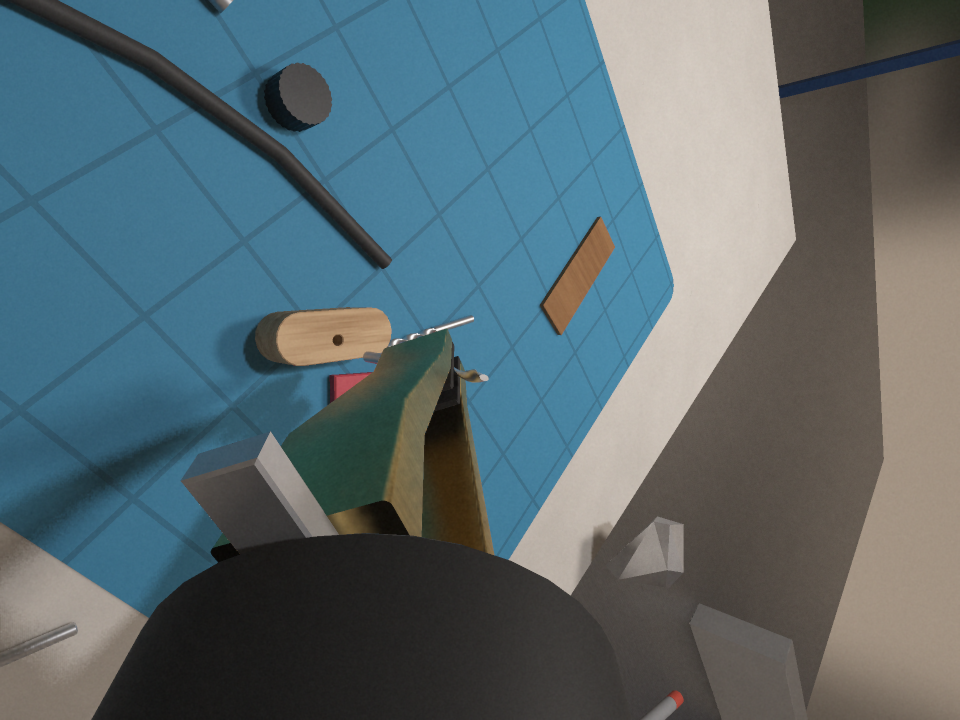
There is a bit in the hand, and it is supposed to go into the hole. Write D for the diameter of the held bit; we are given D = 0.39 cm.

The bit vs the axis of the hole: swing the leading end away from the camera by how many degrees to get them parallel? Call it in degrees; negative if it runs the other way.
2
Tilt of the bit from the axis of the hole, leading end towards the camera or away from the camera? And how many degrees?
Towards, 2°
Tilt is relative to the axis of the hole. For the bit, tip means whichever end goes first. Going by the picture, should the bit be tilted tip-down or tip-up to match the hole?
tip-down
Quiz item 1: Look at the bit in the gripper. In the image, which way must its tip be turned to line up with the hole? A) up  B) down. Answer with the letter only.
B
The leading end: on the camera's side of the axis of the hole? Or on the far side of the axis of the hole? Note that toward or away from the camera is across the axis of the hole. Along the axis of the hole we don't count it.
Far side
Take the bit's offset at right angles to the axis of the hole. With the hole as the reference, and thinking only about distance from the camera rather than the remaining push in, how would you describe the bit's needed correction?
Closer to the camera
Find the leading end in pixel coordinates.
(367, 356)
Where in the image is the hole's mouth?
(338, 340)
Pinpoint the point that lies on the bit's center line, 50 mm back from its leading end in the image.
(465, 374)
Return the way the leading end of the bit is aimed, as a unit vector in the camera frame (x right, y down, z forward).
[-0.72, -0.11, 0.69]
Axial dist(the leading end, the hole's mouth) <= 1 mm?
No
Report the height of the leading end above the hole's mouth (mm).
17.9 mm
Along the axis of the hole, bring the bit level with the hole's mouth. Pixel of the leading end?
(340, 353)
